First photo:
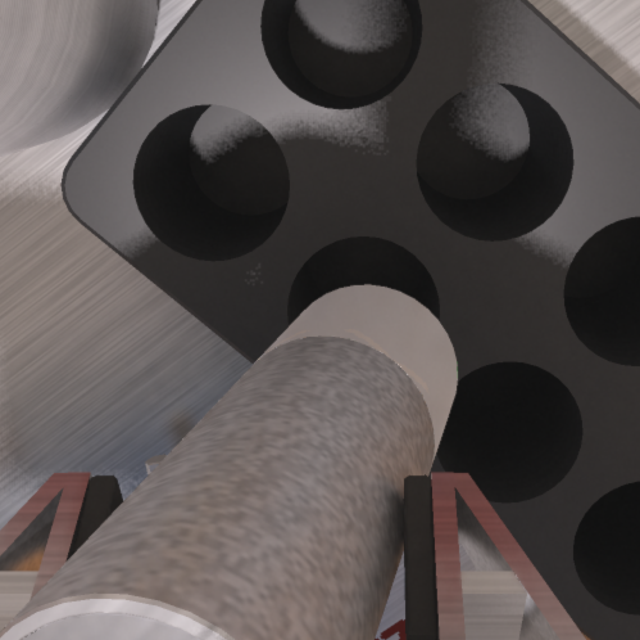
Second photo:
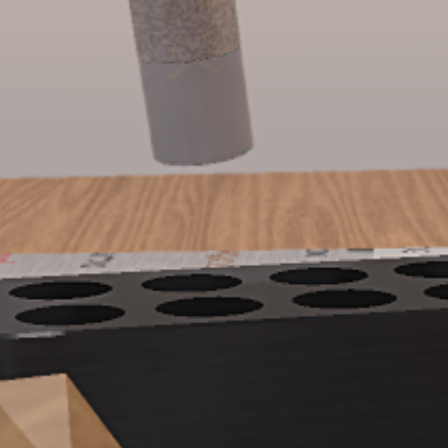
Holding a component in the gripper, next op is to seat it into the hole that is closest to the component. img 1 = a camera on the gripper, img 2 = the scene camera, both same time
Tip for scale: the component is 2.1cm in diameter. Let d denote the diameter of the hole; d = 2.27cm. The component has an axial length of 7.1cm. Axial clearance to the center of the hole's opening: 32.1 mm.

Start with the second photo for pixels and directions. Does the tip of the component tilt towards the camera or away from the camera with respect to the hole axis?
away
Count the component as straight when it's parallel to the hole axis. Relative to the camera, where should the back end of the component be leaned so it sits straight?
Away from the camera
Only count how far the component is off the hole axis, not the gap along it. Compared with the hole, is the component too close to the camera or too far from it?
Too far
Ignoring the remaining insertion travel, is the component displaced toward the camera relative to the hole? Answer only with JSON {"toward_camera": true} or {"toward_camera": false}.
{"toward_camera": false}
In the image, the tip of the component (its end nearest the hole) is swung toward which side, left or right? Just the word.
right
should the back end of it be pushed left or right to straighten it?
right
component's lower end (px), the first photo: (370, 370)
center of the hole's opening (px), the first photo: (363, 311)
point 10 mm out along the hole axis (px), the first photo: (362, 329)
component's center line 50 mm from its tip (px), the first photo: (241, 584)
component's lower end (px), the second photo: (203, 152)
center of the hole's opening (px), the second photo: (209, 306)
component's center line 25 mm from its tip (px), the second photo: (186, 31)
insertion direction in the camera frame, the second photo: [0.01, 0.96, 0.29]
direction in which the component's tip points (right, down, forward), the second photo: [0.09, 0.89, 0.44]
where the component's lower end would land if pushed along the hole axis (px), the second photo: (210, 305)
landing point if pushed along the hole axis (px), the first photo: (371, 307)
